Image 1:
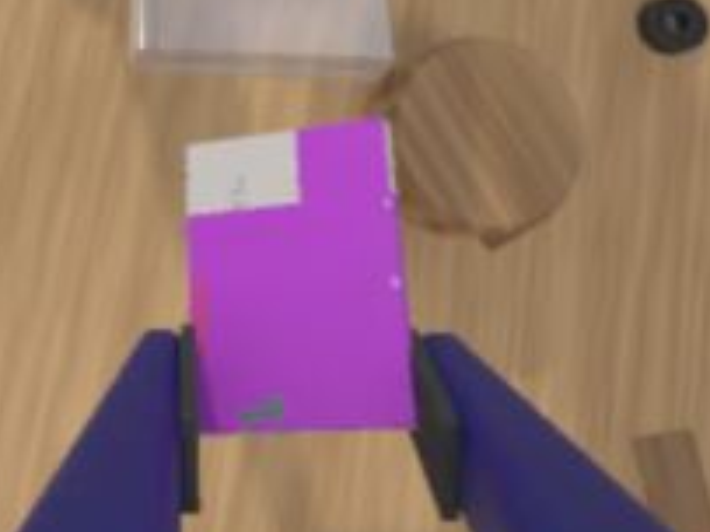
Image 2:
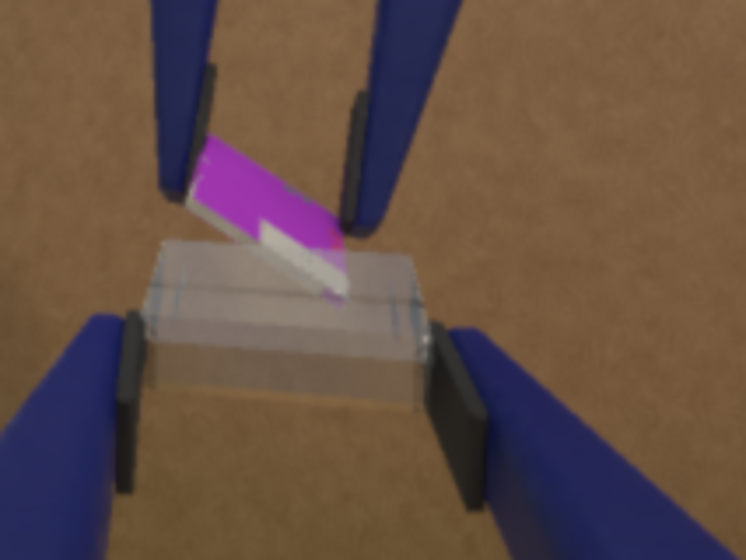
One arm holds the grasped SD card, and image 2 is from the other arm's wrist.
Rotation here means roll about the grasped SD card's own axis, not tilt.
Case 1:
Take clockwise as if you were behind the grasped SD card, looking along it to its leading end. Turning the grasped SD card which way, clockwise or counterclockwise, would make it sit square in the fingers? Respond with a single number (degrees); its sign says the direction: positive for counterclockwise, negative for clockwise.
-24
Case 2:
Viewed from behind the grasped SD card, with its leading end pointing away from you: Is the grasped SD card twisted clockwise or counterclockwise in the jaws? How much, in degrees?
24° counterclockwise
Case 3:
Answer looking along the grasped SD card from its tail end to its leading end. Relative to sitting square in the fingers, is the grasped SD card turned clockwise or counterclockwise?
counterclockwise
